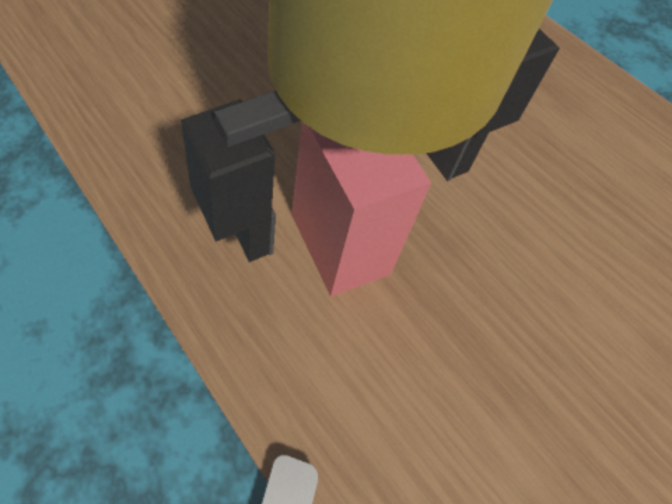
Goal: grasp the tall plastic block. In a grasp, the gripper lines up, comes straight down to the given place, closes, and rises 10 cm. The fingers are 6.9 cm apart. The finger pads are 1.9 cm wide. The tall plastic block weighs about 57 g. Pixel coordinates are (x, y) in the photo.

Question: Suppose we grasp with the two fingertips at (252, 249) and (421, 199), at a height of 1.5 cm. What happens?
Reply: It's held firmly, and lifts cleanly.
